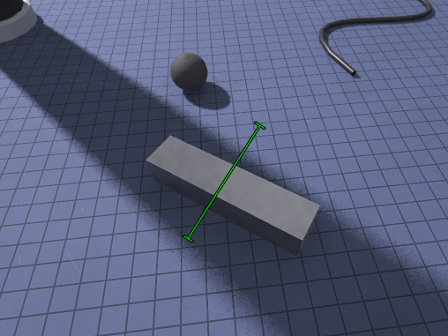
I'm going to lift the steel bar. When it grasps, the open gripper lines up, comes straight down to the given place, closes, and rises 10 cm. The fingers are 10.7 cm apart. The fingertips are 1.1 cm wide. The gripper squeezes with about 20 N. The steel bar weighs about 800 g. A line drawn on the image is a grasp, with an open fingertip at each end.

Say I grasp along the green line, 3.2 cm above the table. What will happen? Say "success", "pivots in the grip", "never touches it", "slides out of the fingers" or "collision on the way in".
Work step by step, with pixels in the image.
Open fingertips: (188, 238) and (259, 125)
Way in: clear.
Between the pads: nothing. They close 0.5 cm short of it.
Answer: never touches it
